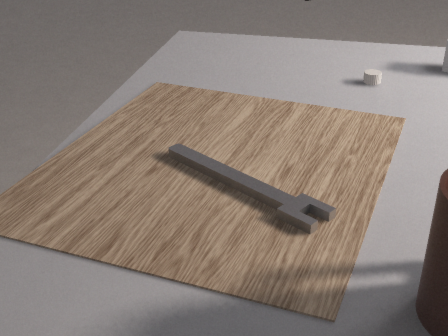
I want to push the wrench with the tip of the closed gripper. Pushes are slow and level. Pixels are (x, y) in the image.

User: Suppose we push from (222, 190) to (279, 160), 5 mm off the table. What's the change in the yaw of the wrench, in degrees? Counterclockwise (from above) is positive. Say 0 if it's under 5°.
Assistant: -39
